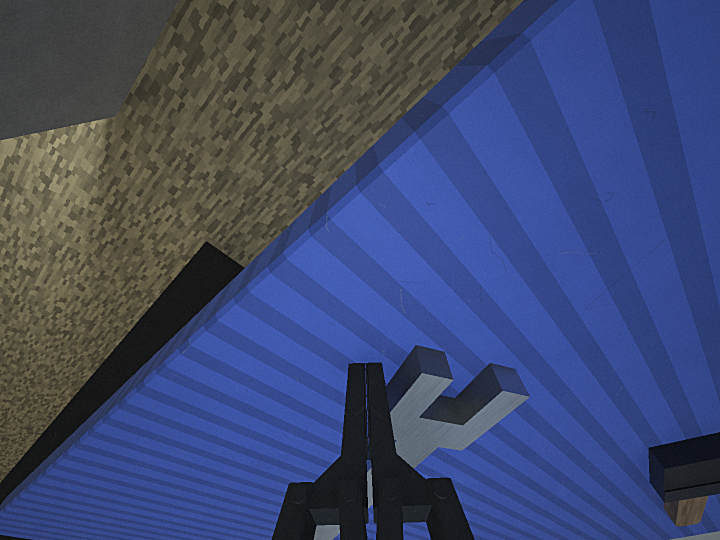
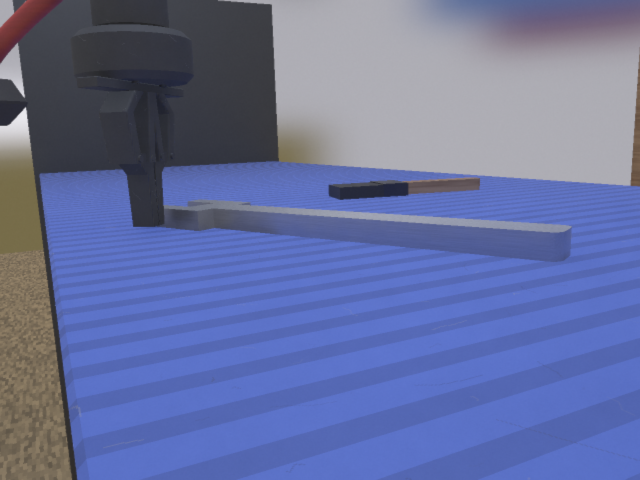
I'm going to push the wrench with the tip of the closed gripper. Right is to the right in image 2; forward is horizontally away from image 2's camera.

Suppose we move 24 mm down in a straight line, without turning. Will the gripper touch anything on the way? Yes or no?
Yes
